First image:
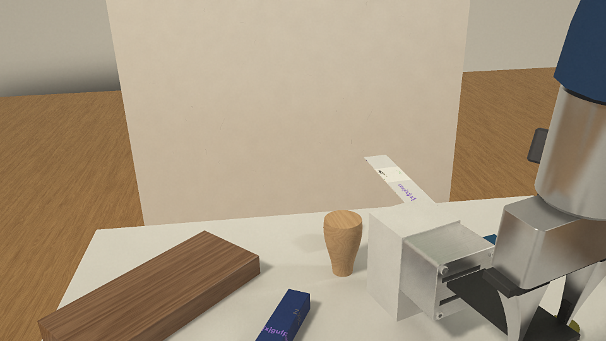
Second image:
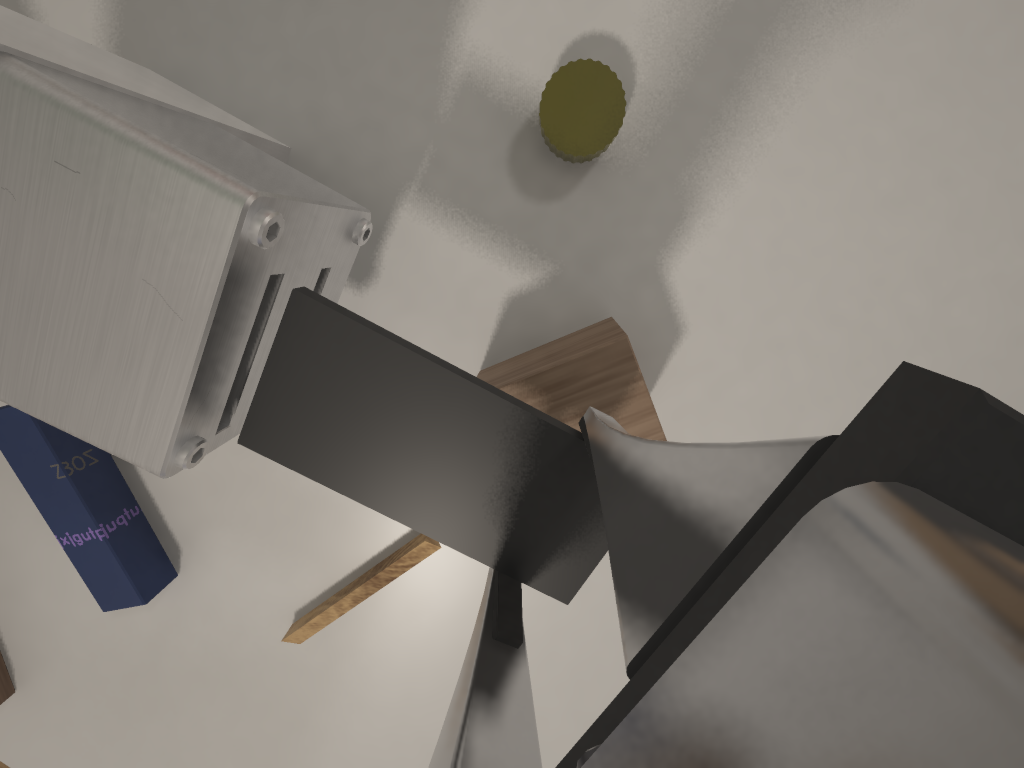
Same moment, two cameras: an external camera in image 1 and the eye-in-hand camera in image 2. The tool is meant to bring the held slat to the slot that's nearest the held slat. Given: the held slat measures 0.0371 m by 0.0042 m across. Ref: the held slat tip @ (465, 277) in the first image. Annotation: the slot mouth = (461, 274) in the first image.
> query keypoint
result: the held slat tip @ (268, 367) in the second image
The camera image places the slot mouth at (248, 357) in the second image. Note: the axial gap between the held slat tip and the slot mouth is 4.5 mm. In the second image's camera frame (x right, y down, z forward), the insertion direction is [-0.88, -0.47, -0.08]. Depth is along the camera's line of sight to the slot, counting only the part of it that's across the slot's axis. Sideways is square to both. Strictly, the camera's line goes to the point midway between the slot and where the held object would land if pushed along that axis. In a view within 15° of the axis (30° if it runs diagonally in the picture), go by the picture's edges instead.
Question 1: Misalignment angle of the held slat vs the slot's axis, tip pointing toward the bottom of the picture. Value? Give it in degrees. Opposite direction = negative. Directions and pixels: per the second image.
0
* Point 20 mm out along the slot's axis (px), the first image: (480, 288)
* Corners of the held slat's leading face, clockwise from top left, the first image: (446, 281), (484, 268), (484, 272), (446, 286)
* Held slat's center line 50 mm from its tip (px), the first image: (518, 316)
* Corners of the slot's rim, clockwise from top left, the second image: (270, 275), (283, 274), (230, 425), (216, 434)
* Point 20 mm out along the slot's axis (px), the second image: (337, 402)
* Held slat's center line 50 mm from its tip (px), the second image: (483, 476)
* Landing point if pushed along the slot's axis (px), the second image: (248, 357)
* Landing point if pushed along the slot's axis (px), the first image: (461, 274)
